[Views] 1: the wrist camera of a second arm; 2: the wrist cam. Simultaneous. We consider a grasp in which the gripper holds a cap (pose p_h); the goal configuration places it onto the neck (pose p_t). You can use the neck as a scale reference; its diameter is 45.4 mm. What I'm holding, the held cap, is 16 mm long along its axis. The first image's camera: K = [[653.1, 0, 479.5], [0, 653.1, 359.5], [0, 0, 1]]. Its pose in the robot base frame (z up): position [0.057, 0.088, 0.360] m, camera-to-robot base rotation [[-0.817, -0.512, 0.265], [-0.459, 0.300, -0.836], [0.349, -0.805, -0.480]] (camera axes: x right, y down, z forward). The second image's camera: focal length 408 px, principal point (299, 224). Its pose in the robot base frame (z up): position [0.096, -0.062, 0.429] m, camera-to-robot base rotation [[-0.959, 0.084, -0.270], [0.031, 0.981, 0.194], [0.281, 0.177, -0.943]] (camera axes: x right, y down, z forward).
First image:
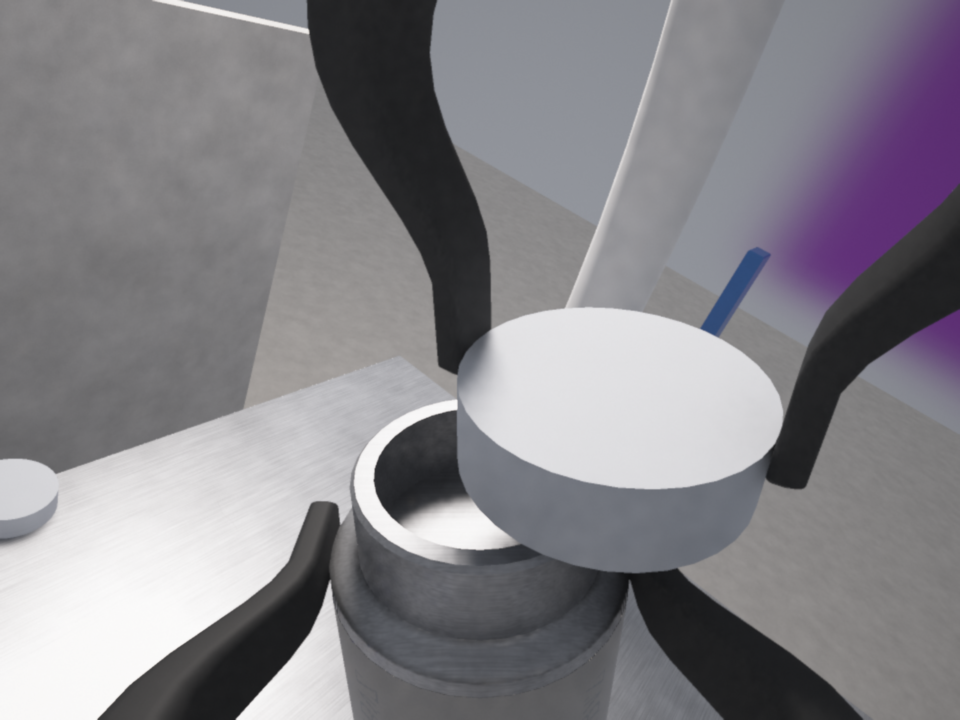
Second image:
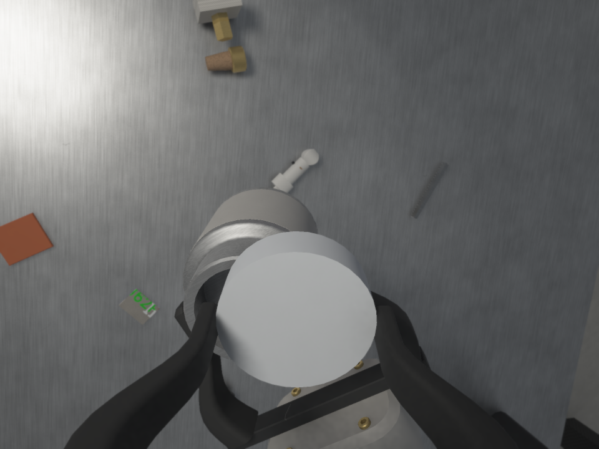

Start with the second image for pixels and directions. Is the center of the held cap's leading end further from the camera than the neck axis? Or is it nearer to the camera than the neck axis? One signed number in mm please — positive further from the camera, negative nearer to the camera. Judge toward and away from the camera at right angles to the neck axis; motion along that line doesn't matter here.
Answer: -12.2
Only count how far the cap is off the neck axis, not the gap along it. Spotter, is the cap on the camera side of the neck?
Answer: Yes
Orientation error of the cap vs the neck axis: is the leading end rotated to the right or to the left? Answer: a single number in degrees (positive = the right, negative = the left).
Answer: -1
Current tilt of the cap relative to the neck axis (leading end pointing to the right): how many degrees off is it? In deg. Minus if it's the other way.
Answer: -1
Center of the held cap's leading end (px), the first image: (603, 457)
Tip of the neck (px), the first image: (480, 468)
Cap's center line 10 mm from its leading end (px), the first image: (610, 409)
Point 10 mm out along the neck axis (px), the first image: (480, 422)
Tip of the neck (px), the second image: (244, 313)
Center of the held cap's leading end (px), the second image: (296, 297)
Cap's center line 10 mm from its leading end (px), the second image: (296, 313)
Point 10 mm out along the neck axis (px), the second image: (240, 329)
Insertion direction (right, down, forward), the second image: [0.02, -0.36, 0.93]
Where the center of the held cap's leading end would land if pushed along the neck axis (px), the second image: (297, 291)
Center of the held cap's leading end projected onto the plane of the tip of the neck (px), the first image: (601, 474)
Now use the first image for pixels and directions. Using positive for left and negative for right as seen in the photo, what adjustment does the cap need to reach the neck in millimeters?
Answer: +21.1 mm
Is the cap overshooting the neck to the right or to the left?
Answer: right
